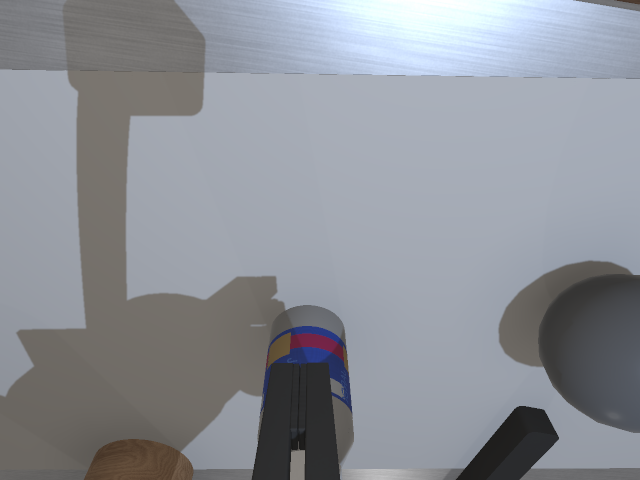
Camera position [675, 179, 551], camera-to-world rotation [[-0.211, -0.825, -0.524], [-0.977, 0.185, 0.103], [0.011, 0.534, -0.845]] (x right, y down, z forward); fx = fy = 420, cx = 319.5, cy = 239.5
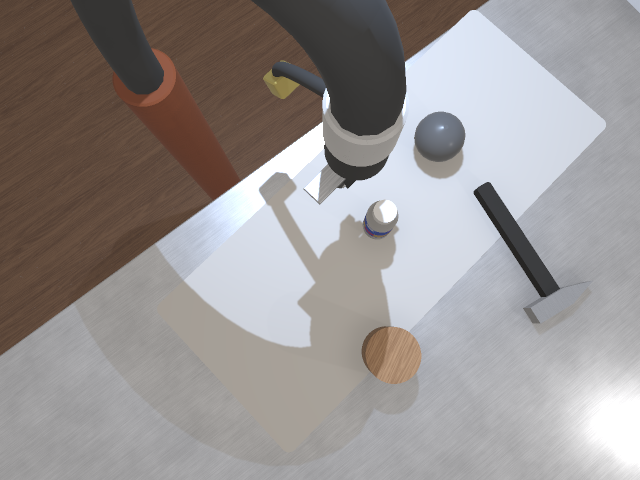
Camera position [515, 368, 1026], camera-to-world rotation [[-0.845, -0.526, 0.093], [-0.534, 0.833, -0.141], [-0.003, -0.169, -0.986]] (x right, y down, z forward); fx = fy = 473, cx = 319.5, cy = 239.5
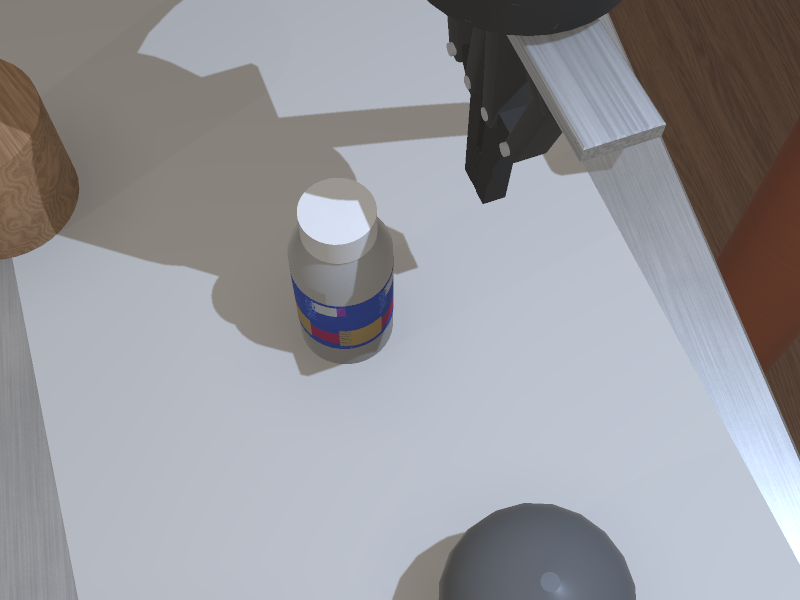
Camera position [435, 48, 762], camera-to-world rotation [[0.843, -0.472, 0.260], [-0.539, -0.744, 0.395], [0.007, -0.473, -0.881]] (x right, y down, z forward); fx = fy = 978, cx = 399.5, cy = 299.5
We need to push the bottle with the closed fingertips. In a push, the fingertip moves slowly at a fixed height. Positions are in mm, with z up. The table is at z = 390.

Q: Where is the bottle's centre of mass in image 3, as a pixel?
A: [342, 277]

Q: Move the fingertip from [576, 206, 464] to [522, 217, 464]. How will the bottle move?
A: It starts to tip over.
